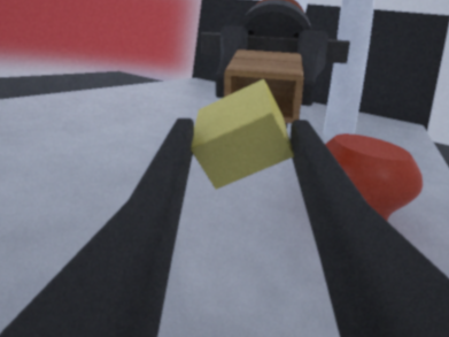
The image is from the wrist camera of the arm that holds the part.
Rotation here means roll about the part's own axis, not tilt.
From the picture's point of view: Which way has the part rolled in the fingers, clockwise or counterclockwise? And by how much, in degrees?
Counterclockwise, 27.8°

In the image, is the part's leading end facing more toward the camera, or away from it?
Away

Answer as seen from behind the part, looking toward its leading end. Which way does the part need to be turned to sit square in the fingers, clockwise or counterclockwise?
Clockwise
